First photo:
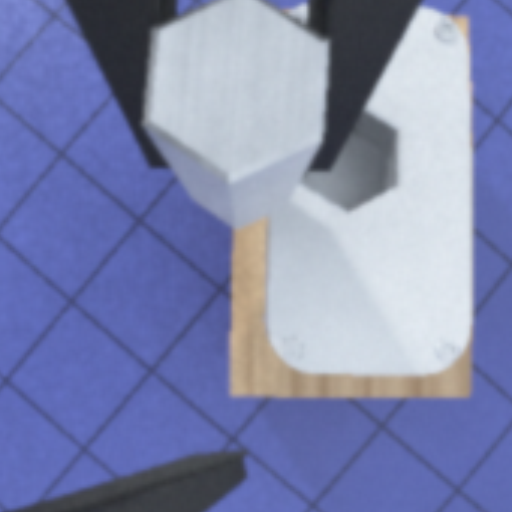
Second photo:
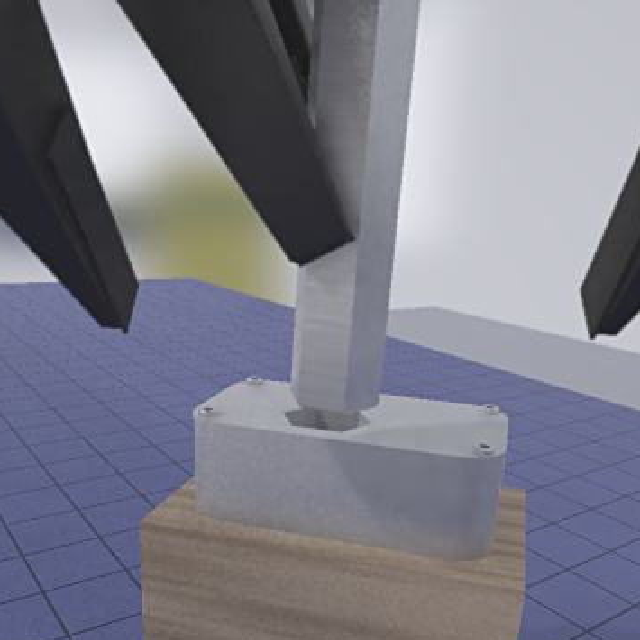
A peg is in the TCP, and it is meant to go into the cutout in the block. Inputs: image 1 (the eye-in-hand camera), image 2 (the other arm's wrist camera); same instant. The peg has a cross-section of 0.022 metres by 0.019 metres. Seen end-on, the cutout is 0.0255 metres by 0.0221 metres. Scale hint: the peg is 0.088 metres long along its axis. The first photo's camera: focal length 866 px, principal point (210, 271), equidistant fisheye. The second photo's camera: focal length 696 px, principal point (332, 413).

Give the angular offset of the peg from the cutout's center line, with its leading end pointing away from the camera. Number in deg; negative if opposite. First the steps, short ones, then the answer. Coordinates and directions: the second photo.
If it were straight, the peg would be seen about 73° from end-on
It's seen about 72° from end-on
Its rear end leans 73 - 72 = 1° nearer to the camera, so its leading end points further from the camera
Final answer: +1
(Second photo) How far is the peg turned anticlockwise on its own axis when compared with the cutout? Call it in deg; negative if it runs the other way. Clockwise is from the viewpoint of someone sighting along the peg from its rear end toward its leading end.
-4
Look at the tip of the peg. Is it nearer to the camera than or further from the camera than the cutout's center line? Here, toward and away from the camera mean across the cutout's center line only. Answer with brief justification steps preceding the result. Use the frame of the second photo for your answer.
The second photo: leading end at (333, 400), cutout at (327, 415)
The first photo: leading end at (241, 177), cutout at (349, 155)
Let g be the gap along the axis, d the offset away from the second photo's camera, and s the offset to the right in the second photo
s ≈ 1.2 mm
In the second photo it looks 3.7 mm out along the axis: 0.95 g + 0.31 d = 3.7
In the first photo it looks -17.0 mm out along the axis: 0.21 g + 0.75 d - 0.62 s = -17.0
Solving: g = 12.1 mm, d = -25.1 mm
Final answer: nearer
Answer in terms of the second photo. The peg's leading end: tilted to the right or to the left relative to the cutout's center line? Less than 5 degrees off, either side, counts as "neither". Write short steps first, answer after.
Leading end at (333, 400)
50 mm back along its center line: (351, 178)
If it were straight, that would be at (345, 177)
The difference has a component of 5.9 px to the right
At about 4.69 px/mm, that's 5.9 / 4.69 = 1.3 mm
Its rear end leans asin(1.3 / 50) = 1° that way, so its leading end points to the left
Final answer: neither
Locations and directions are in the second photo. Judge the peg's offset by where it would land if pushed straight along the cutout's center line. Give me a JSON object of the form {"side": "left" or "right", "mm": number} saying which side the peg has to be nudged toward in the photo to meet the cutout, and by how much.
{"side": "left", "mm": 1.2}
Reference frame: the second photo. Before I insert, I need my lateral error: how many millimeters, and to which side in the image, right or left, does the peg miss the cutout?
1.2 mm, right
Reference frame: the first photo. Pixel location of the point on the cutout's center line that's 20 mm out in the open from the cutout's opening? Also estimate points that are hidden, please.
(362, 138)
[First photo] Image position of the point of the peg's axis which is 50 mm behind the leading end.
(239, 138)
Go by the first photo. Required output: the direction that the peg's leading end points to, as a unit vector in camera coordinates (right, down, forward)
[0.04, 0.01, 1.00]
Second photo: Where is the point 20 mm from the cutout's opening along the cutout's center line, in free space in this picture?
(331, 344)
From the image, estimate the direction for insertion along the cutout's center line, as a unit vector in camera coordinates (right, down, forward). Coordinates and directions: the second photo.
[-0.05, 0.95, 0.31]
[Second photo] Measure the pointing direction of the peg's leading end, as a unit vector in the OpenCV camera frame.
[-0.08, 0.94, 0.32]
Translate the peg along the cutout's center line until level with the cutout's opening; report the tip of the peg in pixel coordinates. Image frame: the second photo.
(330, 448)
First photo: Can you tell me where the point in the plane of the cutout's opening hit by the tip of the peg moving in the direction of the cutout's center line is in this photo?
(241, 185)
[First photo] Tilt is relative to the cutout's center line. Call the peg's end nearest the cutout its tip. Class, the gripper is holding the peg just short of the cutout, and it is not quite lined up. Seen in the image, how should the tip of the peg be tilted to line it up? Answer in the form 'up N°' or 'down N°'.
down 2°
